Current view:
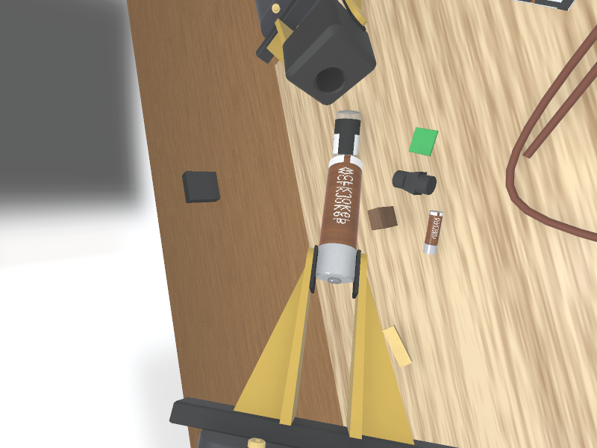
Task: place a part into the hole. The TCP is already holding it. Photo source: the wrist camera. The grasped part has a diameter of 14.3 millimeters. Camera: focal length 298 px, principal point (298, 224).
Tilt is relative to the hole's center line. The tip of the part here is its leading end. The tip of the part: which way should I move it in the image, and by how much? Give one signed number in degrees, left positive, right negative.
13°
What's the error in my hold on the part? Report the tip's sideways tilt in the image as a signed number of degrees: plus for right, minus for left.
13°
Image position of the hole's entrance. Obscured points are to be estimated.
(330, 81)
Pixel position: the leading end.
(345, 164)
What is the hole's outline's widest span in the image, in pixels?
31
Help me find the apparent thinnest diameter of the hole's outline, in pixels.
24
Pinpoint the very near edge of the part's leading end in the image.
(343, 154)
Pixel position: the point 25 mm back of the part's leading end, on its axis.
(340, 217)
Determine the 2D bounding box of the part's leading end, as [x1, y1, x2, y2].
[329, 154, 362, 173]
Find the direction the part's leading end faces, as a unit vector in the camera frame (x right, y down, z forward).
[0.14, -0.92, 0.38]
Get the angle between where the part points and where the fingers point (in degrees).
0
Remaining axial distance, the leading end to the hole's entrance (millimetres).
48.9 mm
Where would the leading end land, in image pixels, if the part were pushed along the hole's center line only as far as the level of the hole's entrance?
(330, 81)
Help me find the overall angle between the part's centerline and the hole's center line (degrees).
14
